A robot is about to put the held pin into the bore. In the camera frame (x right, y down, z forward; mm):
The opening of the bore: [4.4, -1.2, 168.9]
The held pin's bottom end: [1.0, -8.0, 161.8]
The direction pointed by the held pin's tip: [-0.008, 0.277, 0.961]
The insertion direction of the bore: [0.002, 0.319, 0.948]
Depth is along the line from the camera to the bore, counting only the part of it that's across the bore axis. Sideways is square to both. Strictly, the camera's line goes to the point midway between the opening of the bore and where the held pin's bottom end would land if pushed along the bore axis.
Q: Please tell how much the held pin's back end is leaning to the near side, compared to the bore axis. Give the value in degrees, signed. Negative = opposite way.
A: 2.5

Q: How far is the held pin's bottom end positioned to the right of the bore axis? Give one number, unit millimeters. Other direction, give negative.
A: -3.6

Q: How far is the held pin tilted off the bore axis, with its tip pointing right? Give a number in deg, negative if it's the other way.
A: -0.6

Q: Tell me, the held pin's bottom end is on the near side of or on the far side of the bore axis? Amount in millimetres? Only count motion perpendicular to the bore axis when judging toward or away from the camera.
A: far side, 4.1 mm
